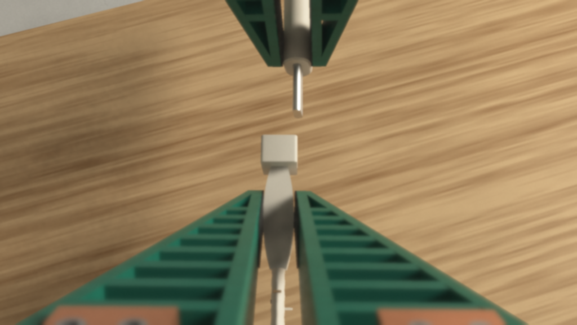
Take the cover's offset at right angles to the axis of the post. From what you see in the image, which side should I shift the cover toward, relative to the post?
The right
